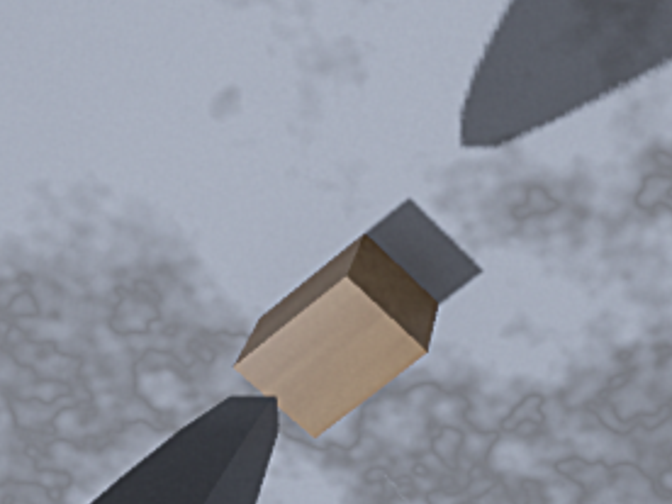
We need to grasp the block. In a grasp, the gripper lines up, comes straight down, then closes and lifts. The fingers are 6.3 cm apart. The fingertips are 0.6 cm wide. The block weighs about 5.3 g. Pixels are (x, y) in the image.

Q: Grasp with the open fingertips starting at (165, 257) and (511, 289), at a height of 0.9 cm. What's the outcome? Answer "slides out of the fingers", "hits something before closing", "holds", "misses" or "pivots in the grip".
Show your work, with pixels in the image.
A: Way in: clear.
The fingers overlap it by 0.6 cm from their tips.
They meet a corner or a slope.
That's too steep for friction to hold.
Answer: slides out of the fingers
